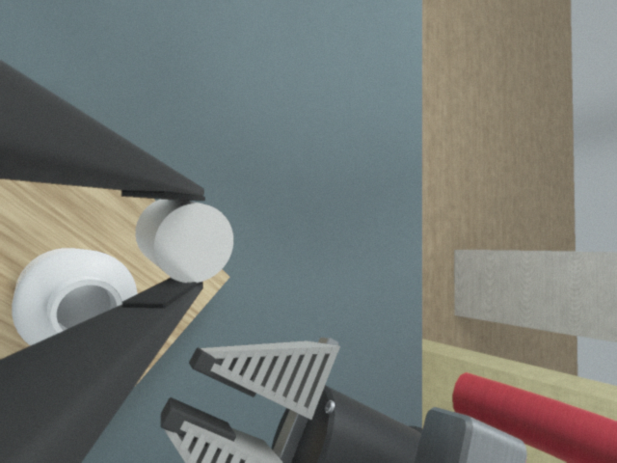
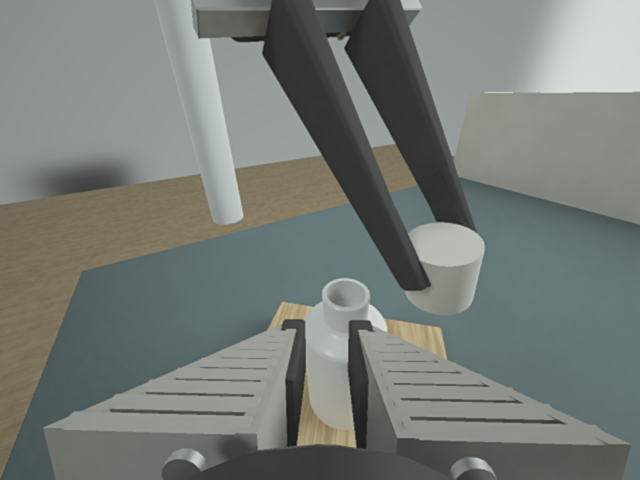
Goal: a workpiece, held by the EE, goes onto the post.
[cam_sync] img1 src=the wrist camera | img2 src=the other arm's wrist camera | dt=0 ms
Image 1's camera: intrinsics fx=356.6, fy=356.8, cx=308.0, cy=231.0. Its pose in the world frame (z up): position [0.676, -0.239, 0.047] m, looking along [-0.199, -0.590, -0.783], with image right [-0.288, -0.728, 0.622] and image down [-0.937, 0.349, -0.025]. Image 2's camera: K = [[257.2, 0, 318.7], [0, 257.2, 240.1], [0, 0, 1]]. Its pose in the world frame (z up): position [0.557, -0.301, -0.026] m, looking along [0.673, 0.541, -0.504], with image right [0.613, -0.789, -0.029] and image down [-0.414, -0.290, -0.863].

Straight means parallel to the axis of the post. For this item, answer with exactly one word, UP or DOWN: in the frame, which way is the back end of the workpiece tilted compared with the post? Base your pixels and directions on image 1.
DOWN
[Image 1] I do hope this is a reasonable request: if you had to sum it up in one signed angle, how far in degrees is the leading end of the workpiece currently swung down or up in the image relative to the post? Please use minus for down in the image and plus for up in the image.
+10°
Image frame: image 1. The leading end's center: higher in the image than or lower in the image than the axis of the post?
Higher
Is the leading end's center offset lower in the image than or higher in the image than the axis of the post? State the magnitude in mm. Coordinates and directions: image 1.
Higher, 31.4 mm
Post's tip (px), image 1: [88, 311]
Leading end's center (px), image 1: [172, 231]
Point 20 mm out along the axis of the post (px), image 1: [96, 319]
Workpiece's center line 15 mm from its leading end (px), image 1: [184, 237]
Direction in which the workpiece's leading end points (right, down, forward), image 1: [-0.61, -0.15, 0.78]
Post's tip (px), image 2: [345, 292]
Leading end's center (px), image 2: [437, 290]
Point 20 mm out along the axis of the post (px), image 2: [346, 261]
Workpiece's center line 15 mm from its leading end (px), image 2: [439, 266]
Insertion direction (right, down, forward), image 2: [0.03, 0.86, 0.50]
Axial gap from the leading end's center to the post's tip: 8.7 mm
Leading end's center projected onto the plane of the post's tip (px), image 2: [433, 303]
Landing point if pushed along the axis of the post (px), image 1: [166, 232]
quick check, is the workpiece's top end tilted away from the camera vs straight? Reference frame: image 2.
no
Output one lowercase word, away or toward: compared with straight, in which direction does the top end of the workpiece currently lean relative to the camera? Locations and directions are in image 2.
toward
